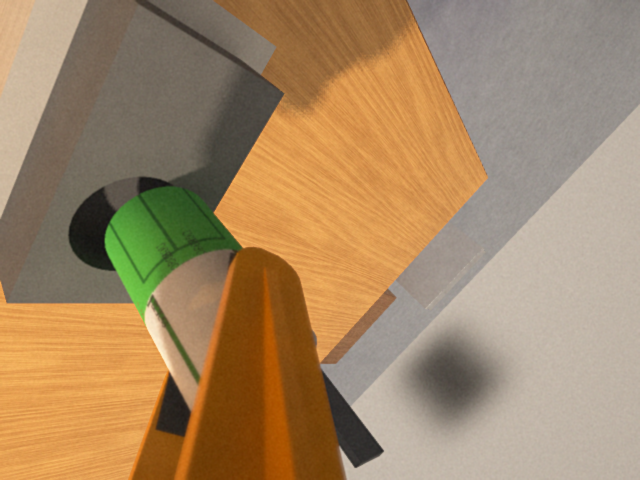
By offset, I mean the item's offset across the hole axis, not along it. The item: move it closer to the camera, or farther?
Closer
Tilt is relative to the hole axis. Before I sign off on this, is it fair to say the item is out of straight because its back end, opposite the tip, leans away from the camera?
No
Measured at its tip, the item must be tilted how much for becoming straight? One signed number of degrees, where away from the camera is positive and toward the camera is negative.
-2°
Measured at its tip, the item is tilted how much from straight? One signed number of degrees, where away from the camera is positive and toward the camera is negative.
+2°
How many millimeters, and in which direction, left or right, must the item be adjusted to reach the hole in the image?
6.0 mm, left
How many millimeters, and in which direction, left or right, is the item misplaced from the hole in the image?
6.0 mm, right
